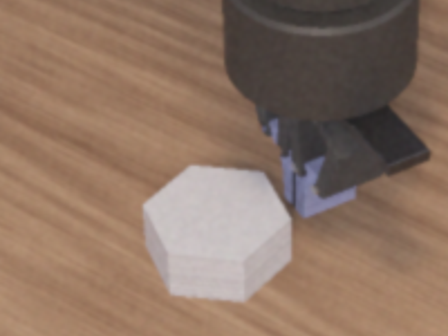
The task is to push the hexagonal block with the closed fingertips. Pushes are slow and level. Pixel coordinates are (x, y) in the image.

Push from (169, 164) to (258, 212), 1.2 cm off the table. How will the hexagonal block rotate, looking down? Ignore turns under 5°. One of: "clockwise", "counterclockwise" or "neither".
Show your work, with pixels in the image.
In the image, it goes mostly right.
The center of mass is at (217, 232).
The push's line passes above the center of mass.
Pushing right, above the center of mass, turns it clockwise.
Answer: clockwise
